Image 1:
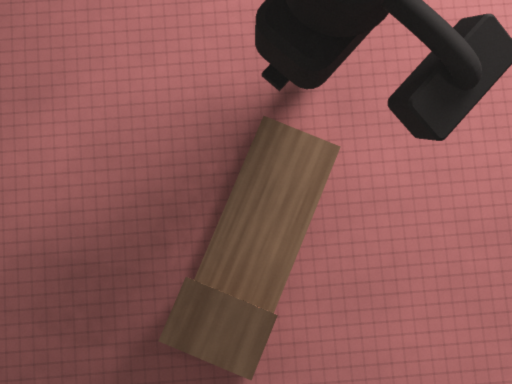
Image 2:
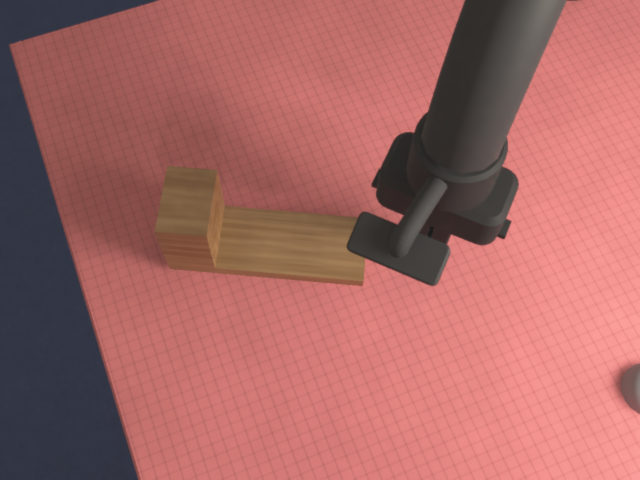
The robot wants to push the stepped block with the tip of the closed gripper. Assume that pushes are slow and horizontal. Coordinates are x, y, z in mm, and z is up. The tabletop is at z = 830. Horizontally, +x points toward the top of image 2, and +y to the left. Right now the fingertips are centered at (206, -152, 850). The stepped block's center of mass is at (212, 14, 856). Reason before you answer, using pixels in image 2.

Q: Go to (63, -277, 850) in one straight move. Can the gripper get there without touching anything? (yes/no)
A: Path of the gripper's tip: (428, 240) to (605, 415)
Height above the table: 20 mm to 20 mm
Nothing is in the way.
Answer: yes
